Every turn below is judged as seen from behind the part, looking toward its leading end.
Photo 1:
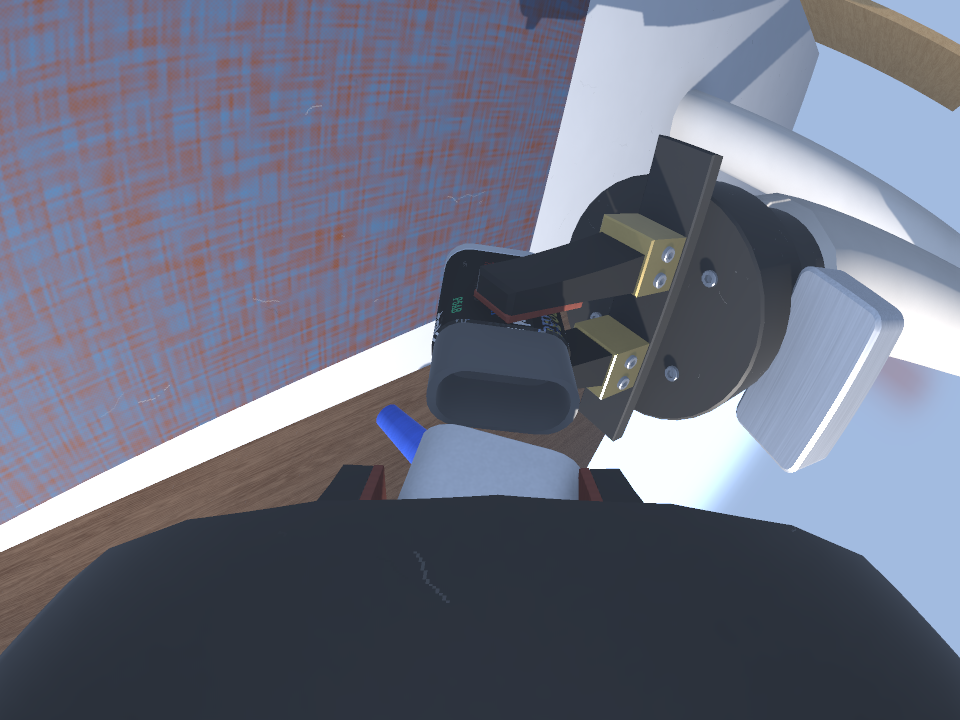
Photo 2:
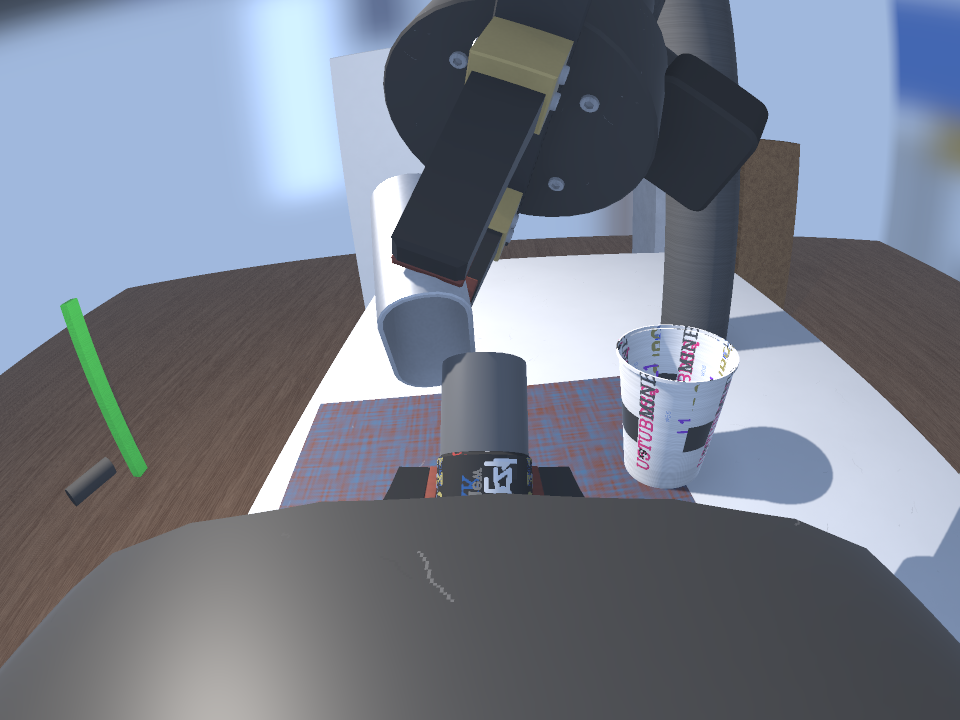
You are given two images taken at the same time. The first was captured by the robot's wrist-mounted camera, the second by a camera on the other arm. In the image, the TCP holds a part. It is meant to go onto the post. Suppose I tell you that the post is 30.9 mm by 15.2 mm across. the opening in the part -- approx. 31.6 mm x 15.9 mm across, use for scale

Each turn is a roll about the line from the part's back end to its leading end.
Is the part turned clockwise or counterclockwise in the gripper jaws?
clockwise

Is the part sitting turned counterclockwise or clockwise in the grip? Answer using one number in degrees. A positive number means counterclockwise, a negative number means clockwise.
-7
